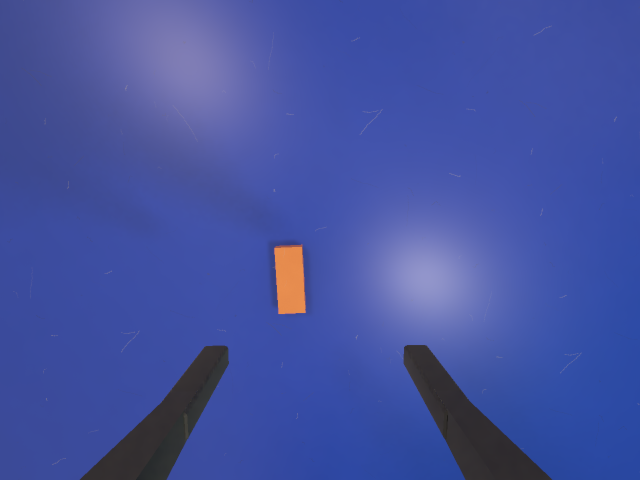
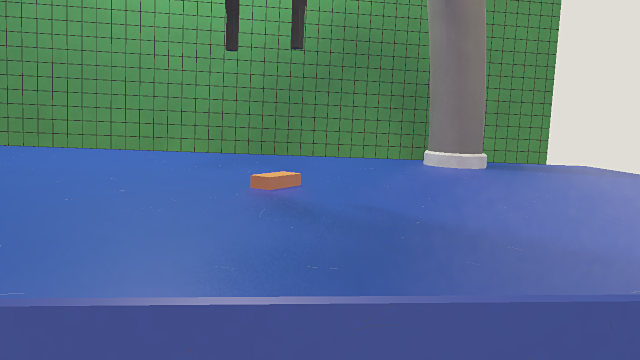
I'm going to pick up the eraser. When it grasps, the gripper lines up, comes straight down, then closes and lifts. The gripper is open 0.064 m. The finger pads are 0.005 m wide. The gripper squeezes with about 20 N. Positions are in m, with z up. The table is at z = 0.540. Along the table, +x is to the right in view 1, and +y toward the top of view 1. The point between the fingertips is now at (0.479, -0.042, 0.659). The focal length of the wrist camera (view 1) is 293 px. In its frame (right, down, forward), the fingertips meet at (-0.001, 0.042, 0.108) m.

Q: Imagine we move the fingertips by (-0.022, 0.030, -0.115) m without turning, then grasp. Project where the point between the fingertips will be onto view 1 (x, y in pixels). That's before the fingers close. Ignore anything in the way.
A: (287, 237)

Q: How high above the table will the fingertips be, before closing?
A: 0.004 m

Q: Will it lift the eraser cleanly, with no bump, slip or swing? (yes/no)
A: no
